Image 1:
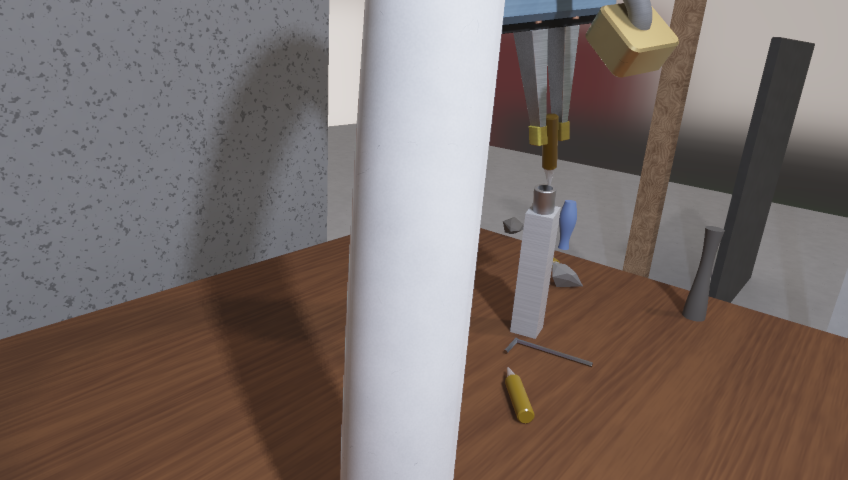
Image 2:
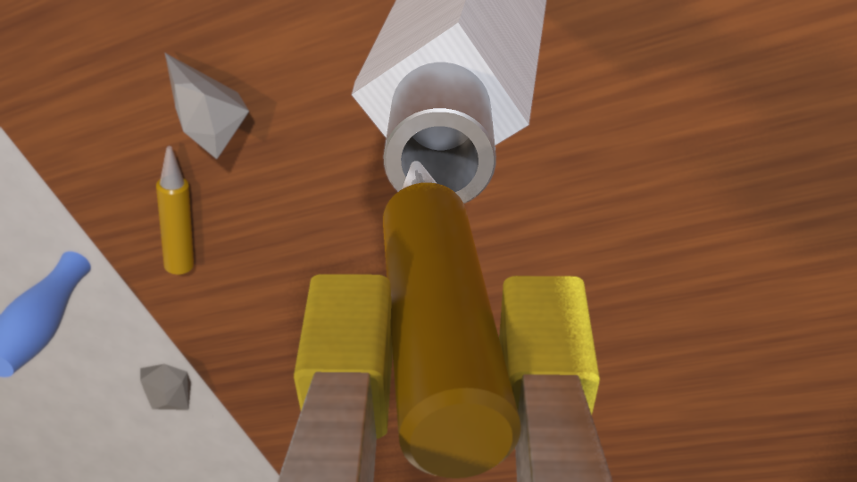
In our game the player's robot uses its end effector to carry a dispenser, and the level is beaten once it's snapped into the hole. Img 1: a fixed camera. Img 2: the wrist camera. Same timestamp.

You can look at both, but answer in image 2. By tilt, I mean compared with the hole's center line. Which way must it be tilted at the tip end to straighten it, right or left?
right
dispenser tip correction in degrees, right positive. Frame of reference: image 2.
6
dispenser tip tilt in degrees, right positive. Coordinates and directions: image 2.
-6
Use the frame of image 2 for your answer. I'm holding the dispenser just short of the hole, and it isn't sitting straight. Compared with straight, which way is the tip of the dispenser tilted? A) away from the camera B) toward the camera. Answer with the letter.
A
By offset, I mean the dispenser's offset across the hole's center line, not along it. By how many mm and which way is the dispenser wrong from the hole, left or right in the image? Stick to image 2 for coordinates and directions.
4 mm left
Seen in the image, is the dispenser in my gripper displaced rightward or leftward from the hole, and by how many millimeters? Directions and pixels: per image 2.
Leftward, 4 mm
